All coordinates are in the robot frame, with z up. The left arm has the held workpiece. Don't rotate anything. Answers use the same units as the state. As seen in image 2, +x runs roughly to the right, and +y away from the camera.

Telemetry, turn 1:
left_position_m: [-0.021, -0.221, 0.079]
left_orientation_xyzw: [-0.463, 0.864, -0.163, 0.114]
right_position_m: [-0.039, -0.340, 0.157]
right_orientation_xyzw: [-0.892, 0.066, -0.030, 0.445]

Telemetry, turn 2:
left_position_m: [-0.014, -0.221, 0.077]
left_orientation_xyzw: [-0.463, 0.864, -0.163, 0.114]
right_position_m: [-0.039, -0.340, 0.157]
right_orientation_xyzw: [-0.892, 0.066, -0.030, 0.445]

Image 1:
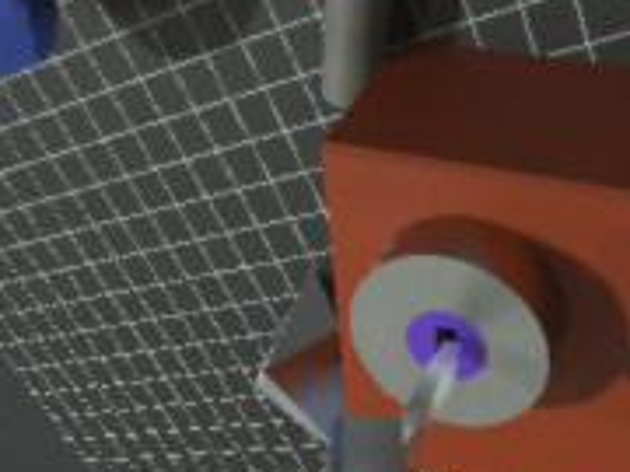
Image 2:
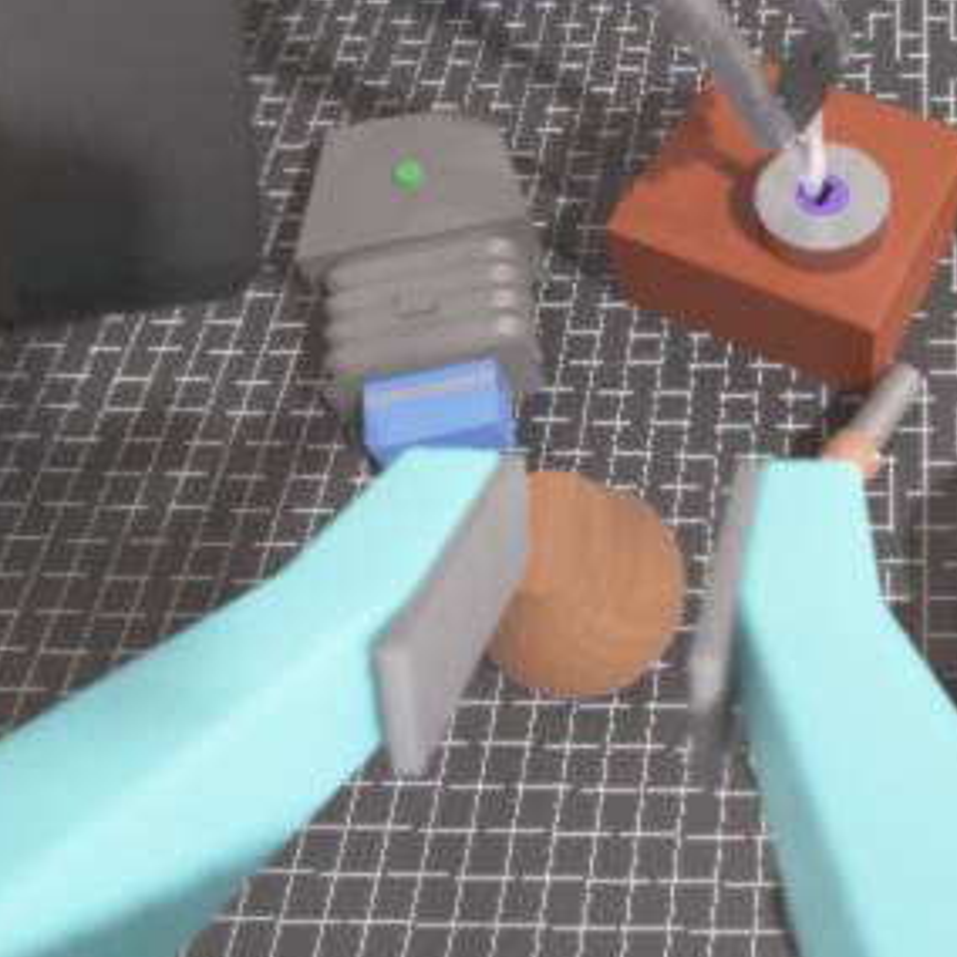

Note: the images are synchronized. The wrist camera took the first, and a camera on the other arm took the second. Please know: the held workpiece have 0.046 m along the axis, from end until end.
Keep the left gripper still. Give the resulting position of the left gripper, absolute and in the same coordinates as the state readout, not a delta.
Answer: [-0.014, -0.221, 0.077]

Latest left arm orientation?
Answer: [-0.463, 0.864, -0.163, 0.114]

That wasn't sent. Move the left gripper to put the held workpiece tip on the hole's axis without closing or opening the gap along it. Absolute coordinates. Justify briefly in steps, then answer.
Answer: Now at [-0.014, -0.221, 0.077]
Move by [0.002, 0.001, 0.000]
x: -0.014 + 0.002 = -0.012
y: -0.221 + 0.001 = -0.220
z: 0.077 + 0.000 = 0.077
So: [-0.012, -0.220, 0.077]

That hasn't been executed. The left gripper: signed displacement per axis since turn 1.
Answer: [0.007, 0.000, -0.002]
